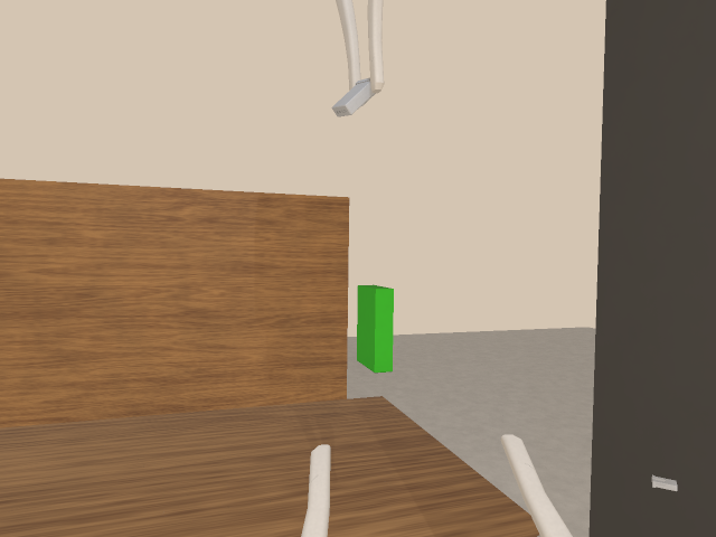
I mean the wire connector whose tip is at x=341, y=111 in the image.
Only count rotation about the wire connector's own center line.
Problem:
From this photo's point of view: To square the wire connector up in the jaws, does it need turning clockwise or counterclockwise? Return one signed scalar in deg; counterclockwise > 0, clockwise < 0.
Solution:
13
